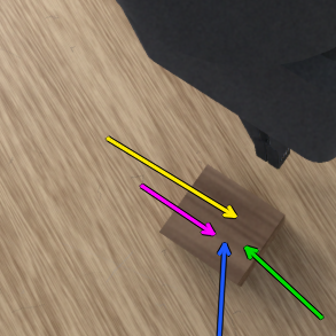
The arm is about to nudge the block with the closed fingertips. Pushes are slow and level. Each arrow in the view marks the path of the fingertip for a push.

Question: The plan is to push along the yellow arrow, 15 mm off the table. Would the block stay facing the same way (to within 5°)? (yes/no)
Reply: no
